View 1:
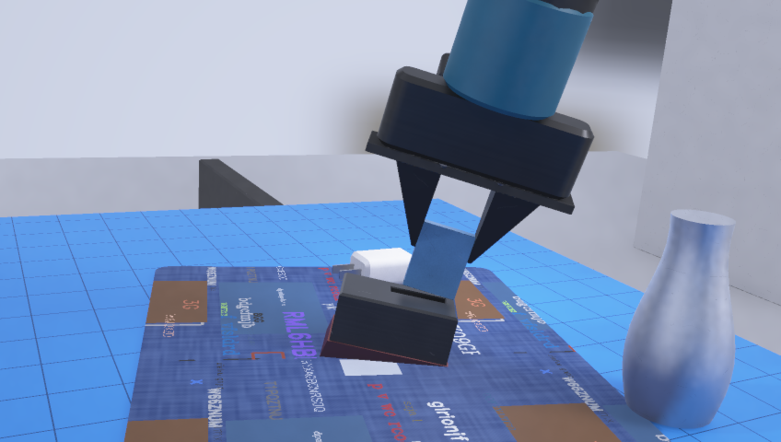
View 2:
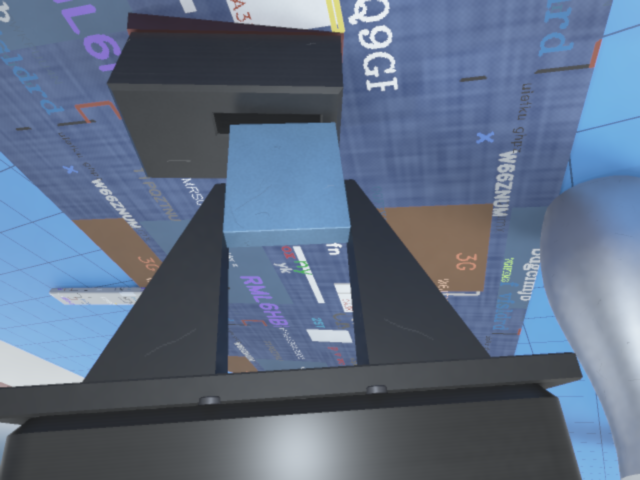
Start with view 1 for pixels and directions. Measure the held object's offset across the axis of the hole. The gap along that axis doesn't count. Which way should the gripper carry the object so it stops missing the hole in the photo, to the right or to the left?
It should carry it to the left.

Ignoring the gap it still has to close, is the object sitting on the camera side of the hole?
No

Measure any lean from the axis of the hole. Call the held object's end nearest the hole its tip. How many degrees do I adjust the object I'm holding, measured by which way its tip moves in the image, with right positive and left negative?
4°

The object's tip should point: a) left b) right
b

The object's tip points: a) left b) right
a
